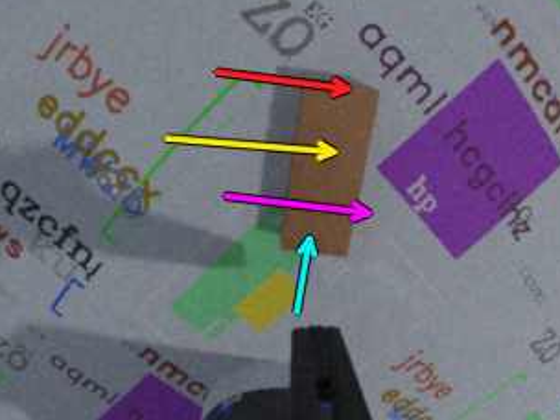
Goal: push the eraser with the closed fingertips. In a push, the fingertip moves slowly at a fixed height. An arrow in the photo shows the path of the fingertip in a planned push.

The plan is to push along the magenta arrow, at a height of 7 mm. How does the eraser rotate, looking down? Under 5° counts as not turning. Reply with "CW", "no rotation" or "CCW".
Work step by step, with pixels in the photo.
The push goes from (225, 196) to (368, 213).
In the photo, it goes mostly right.
The center of mass is at (326, 167).
The push's line passes below the center of mass.
Pushing right, below the center of mass, turns it counterclockwise.
Answer: CCW
